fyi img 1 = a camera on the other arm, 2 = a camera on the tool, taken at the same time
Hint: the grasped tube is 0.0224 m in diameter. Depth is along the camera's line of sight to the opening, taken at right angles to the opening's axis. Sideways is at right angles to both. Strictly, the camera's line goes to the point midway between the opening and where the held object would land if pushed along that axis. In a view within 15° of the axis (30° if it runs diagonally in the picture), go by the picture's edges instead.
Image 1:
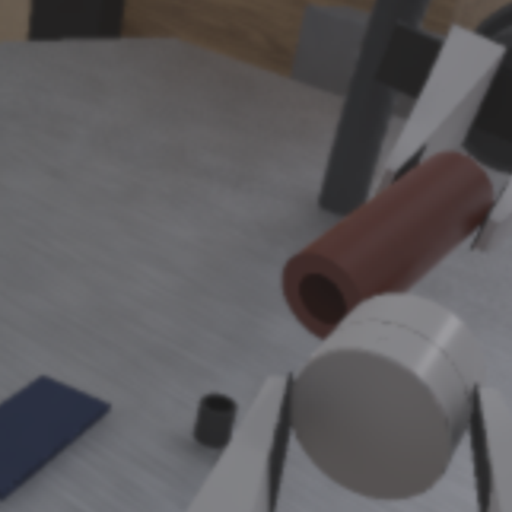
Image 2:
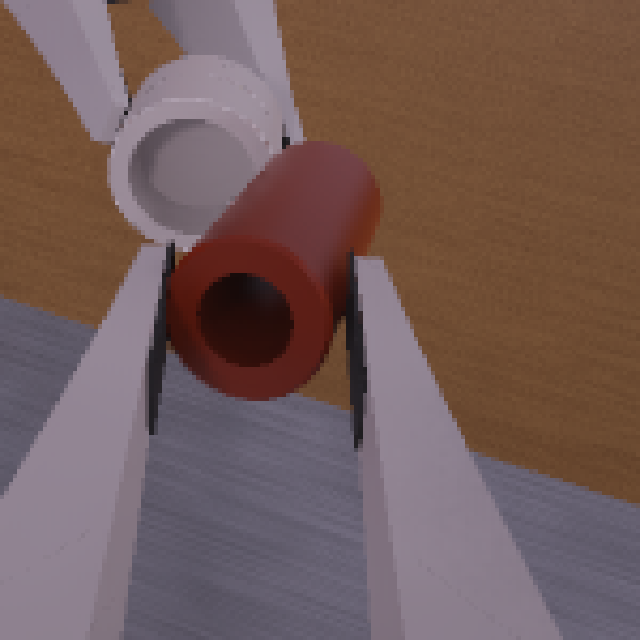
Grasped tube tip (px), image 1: [322, 299]
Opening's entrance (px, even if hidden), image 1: [409, 363]
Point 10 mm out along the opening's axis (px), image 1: [425, 341]
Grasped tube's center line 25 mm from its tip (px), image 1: [385, 248]
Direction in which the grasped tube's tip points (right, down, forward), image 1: [-0.61, 0.44, -0.66]
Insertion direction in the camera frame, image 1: [-0.43, 0.37, -0.82]
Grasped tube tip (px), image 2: [317, 202]
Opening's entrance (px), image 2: [191, 177]
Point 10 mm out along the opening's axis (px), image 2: [184, 202]
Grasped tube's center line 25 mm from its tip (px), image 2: [292, 243]
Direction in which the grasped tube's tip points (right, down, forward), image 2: [0.31, -0.16, 0.94]
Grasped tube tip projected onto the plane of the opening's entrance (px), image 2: [317, 188]
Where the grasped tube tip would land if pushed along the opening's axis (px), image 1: [311, 309]
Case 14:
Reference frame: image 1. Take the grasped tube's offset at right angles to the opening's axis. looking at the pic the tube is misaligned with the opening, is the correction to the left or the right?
to the right
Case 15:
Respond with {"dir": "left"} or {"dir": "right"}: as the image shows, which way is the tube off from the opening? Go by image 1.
{"dir": "left"}
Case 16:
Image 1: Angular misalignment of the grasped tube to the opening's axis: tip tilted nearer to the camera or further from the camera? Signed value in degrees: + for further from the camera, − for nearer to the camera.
13
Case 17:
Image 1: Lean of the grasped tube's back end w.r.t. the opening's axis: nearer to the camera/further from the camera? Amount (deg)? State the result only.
13° nearer
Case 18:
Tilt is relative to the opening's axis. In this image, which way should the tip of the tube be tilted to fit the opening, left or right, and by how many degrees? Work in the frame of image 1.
Right, 6 degrees
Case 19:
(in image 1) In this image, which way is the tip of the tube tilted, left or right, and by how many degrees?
Left, 6 degrees
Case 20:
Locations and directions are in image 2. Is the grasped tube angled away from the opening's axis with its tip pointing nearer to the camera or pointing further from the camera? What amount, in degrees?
10° further
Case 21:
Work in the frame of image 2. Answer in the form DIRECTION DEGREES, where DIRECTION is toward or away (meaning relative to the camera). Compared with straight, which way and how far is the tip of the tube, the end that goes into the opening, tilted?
away 10
